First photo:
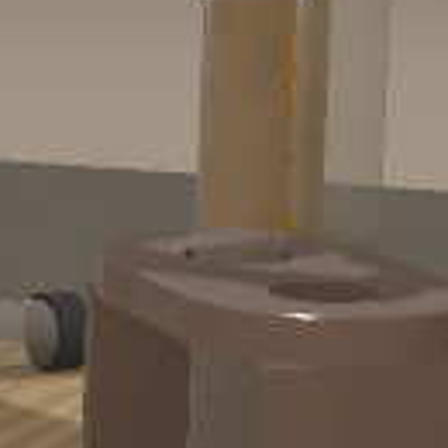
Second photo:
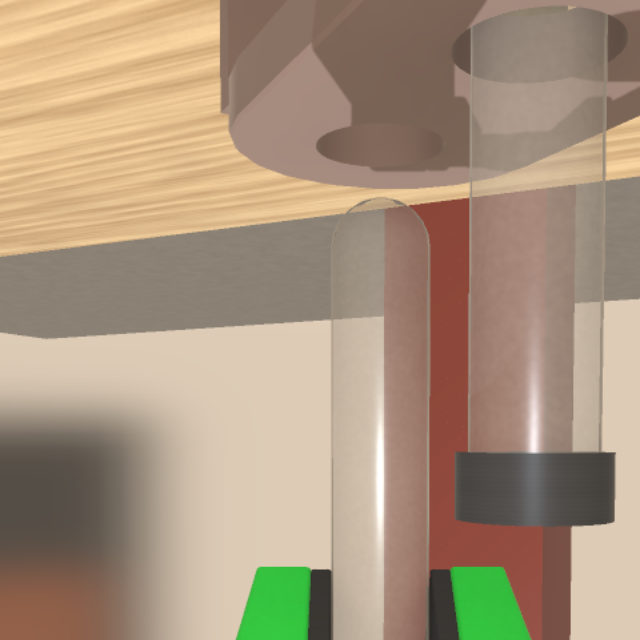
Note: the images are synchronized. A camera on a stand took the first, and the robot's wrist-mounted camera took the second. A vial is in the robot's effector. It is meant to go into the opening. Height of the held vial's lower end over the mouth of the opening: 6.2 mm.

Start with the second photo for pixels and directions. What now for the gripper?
It's lined up and straight, so guide it straight in.
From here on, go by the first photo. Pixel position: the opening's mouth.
[326, 292]
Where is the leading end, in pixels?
[333, 246]
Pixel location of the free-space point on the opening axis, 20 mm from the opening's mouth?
[332, 141]
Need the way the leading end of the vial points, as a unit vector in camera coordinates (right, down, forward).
[-0.03, 0.96, 0.26]
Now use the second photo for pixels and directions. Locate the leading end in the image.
[380, 200]
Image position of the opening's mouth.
[380, 146]
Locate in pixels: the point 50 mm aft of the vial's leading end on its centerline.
[379, 607]
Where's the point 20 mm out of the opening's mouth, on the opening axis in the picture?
[380, 313]
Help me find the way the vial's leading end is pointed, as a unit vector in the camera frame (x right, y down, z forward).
[0.00, -1.00, -0.05]
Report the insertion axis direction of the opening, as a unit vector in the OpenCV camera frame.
[0.00, -1.00, -0.05]
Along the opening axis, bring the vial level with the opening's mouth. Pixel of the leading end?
[380, 148]
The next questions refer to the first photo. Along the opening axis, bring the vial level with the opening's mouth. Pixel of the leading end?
[331, 293]
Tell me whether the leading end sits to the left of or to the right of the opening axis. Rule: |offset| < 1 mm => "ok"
ok
